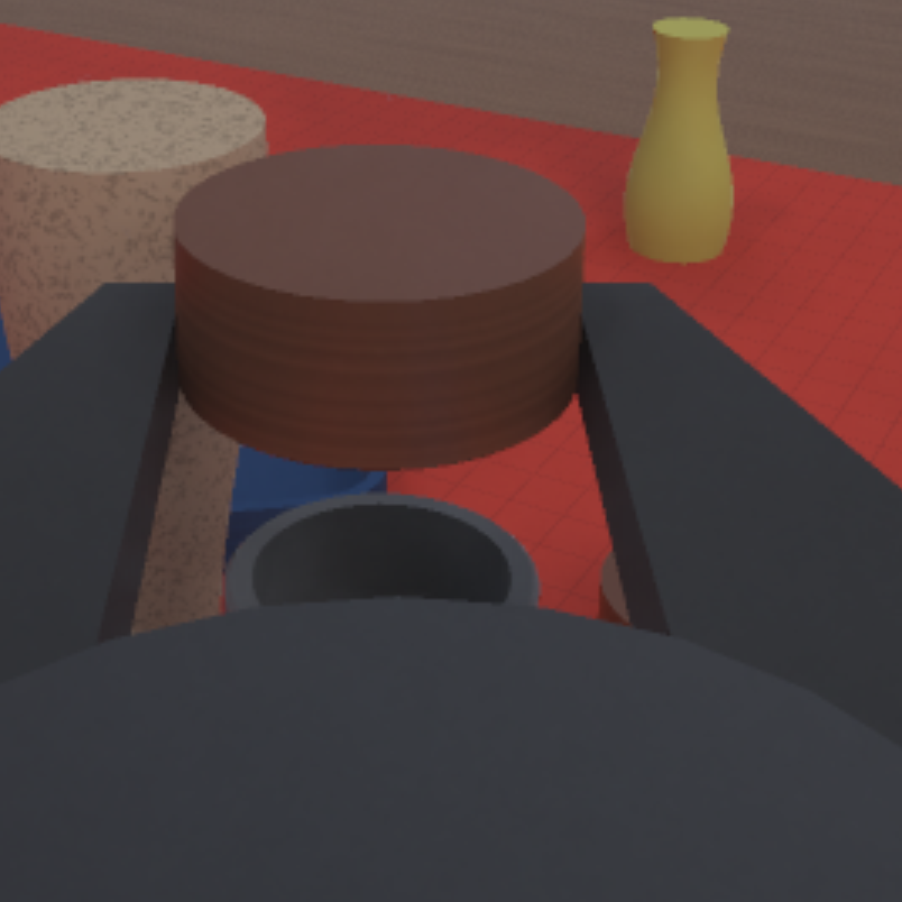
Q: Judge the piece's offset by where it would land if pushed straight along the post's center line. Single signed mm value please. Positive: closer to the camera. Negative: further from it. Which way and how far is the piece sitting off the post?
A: 3

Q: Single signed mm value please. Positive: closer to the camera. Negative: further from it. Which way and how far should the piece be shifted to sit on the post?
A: -3

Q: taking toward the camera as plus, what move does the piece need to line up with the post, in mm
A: -3 mm
